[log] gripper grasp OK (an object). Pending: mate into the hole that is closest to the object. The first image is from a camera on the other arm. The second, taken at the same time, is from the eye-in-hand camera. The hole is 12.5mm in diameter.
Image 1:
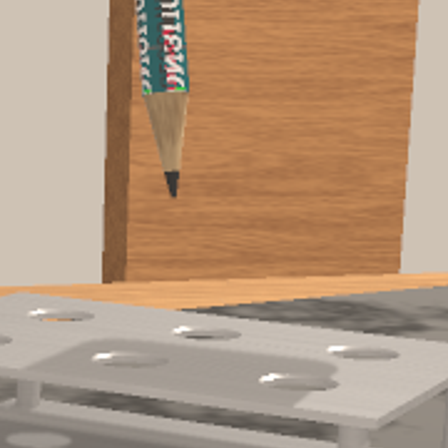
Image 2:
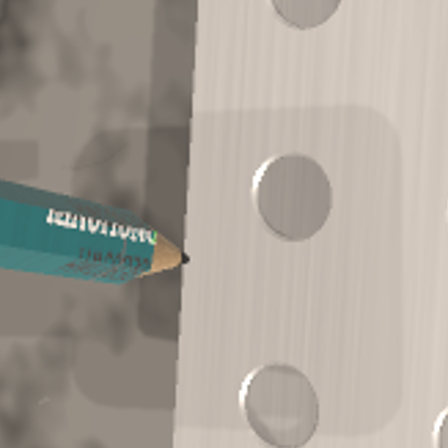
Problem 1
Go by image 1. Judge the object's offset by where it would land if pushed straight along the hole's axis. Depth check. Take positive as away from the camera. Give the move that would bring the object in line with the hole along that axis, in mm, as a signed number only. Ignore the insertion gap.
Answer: +2.6
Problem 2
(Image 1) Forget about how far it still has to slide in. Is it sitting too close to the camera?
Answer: Yes
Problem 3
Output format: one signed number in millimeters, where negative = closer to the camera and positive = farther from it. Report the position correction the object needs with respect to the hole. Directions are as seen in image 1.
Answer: 2.6
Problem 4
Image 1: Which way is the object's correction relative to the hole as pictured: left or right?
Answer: Left
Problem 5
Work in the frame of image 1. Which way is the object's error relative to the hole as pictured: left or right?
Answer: Right
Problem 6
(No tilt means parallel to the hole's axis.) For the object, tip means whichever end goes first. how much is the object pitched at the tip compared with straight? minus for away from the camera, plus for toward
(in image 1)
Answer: +10°
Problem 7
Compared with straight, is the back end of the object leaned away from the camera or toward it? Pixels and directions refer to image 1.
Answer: Away from the camera
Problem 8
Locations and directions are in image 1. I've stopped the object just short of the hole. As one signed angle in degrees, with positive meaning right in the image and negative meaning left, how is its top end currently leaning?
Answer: -6°
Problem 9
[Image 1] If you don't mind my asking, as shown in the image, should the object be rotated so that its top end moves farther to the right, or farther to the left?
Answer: Its top end should move 6° farther to the right.
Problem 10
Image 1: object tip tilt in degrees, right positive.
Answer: 6
